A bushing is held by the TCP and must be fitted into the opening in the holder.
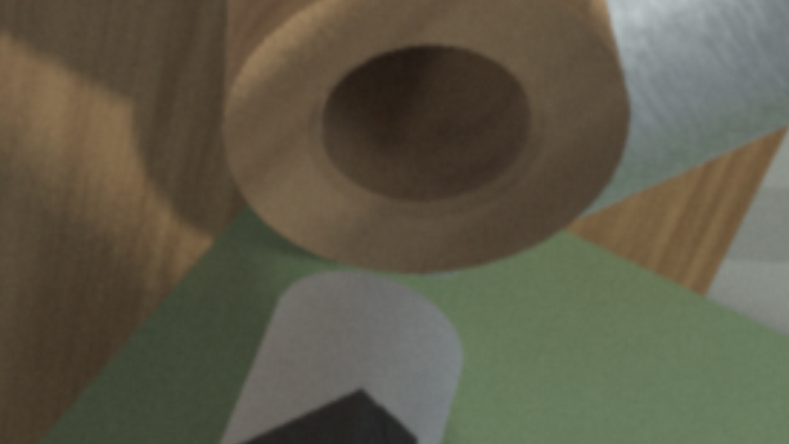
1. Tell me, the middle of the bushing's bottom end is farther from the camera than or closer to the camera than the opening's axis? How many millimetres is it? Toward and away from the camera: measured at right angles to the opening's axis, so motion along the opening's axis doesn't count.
5 mm farther
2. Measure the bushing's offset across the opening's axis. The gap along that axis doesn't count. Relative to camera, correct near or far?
Near
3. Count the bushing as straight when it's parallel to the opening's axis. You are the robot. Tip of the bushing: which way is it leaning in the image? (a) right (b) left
a
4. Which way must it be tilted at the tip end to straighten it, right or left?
left
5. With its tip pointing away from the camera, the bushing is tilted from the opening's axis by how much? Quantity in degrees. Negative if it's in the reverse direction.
3
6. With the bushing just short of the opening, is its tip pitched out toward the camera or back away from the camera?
Back away from the camera
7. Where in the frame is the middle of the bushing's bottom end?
(367, 341)
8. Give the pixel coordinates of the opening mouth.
(426, 134)
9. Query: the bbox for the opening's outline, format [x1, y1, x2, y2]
[320, 53, 532, 210]
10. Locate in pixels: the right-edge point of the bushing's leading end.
(462, 355)
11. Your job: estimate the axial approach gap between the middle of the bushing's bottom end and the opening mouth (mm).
7
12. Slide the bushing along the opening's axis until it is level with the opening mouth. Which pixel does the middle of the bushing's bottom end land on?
(360, 221)
